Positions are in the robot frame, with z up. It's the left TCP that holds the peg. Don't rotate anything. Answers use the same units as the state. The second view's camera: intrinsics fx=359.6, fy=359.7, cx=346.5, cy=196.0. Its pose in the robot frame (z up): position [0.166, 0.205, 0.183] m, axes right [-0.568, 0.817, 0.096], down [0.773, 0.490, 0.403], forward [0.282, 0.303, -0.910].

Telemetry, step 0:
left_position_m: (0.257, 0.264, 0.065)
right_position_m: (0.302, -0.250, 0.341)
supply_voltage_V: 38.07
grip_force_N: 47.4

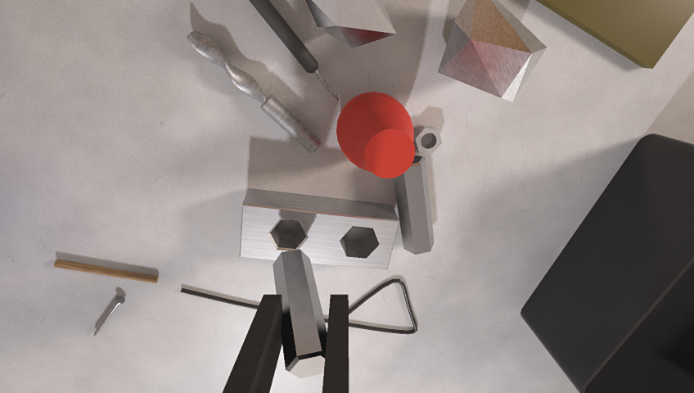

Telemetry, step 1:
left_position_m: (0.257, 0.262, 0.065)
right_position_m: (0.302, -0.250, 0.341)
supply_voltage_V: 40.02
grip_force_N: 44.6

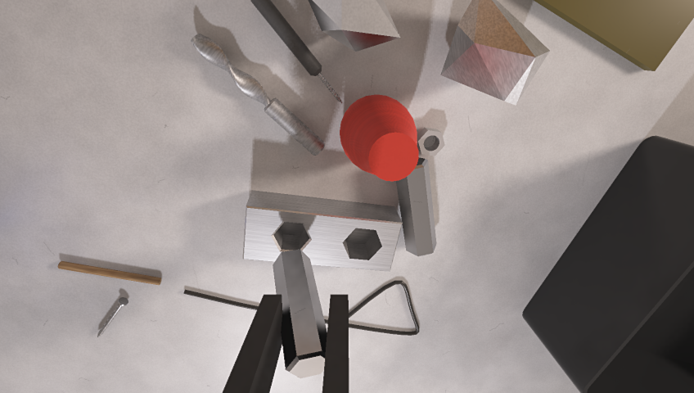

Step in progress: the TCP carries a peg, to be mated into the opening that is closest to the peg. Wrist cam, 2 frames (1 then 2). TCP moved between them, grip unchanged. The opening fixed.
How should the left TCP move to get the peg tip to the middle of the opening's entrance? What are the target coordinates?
(0.252, 0.259, 0.053)
